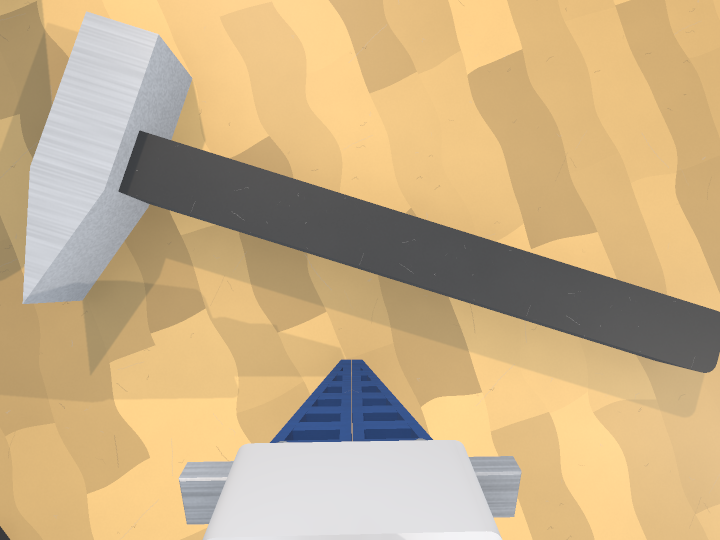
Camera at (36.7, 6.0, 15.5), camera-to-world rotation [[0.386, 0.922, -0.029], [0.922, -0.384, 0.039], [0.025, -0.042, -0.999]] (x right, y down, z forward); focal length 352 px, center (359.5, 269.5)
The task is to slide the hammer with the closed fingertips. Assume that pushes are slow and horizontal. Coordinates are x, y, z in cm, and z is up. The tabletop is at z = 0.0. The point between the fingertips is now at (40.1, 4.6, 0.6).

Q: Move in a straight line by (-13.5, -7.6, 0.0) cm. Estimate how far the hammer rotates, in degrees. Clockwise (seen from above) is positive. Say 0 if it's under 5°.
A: 39

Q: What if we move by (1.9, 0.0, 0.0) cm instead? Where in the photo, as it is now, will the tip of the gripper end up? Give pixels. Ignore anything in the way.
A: (369, 414)
